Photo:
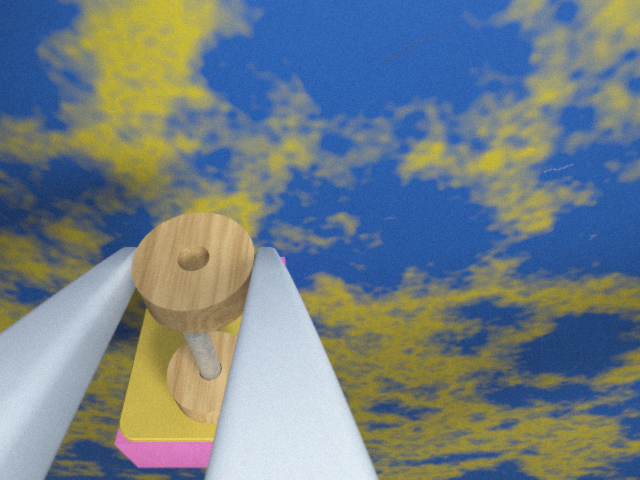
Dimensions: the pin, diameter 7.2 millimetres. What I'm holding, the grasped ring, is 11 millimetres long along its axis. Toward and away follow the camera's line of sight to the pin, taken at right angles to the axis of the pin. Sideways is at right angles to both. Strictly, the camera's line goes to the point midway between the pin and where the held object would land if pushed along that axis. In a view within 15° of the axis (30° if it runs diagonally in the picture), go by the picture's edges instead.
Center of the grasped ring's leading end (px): (201, 283)
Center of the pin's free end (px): (193, 327)
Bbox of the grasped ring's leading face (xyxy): [144, 239, 258, 334]
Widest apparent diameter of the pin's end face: 25 px
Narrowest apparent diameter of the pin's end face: 20 px
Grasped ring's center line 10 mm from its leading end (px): (194, 261)
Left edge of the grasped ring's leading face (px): (145, 304)
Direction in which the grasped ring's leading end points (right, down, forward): [0.00, 0.62, 0.79]
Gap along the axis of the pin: 23.8 mm

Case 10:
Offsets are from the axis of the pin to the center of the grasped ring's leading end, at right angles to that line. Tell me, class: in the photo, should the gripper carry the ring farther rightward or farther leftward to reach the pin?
It should carry it farther leftward.

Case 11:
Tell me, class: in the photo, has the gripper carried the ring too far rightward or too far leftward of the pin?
It has carried it too far rightward.

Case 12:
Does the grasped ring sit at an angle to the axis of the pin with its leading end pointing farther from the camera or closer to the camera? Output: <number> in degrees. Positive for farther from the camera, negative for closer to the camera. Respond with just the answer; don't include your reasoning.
0

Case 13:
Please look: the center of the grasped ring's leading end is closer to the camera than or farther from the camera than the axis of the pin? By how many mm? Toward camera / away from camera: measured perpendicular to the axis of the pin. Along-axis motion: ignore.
Closer, 2.9 mm

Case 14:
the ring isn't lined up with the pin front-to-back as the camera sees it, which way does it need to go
back, away from the camera
